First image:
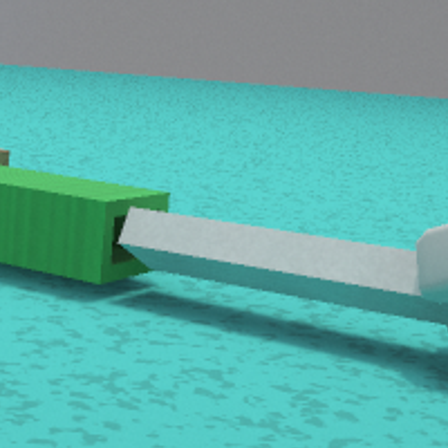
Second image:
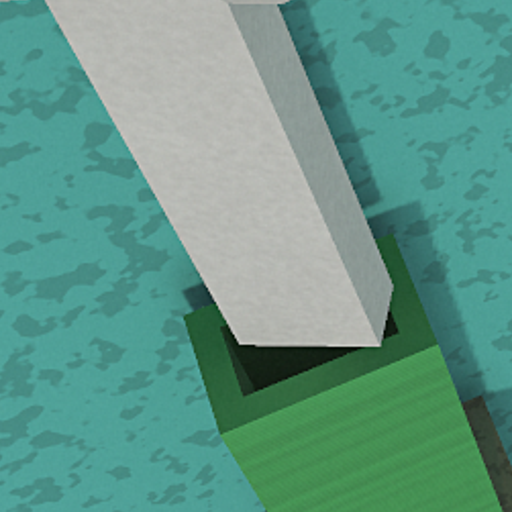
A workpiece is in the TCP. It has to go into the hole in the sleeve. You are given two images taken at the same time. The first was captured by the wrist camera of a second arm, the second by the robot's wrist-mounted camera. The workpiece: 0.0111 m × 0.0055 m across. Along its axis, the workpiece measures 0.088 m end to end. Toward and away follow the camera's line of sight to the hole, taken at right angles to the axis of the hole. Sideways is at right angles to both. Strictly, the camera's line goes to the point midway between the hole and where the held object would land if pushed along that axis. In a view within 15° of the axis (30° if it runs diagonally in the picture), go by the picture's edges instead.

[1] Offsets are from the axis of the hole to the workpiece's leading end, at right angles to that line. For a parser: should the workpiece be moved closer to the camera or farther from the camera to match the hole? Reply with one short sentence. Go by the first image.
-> It should be moved farther from the camera.
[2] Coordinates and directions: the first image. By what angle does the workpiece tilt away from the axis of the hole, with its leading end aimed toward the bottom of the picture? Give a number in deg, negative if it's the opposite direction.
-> 1
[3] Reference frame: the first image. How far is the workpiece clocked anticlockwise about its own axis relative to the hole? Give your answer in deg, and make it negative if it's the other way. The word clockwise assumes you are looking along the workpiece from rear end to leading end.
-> -28
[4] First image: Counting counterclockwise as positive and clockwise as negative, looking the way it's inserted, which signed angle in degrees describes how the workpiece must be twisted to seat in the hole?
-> 28°
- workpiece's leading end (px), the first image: [141, 239]
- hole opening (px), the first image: [136, 236]
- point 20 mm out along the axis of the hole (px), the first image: [258, 259]
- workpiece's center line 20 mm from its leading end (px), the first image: [265, 260]
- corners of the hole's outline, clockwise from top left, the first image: [114, 216], [160, 209], [156, 255], [110, 265]
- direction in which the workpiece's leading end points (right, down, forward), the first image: [-0.82, -0.14, 0.55]
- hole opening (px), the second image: [309, 329]
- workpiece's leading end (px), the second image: [317, 315]
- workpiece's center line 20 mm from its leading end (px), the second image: [247, 171]
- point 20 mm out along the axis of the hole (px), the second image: [239, 185]
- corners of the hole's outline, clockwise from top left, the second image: [220, 326], [373, 266], [399, 332], [242, 397]
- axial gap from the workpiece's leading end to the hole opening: 1.5 mm
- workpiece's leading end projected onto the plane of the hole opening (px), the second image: [322, 325]
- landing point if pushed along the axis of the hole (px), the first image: [132, 237]
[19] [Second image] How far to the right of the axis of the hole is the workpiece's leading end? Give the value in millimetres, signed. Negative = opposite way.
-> 1.0
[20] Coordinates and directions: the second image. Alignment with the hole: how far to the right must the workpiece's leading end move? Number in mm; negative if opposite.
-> -1.0
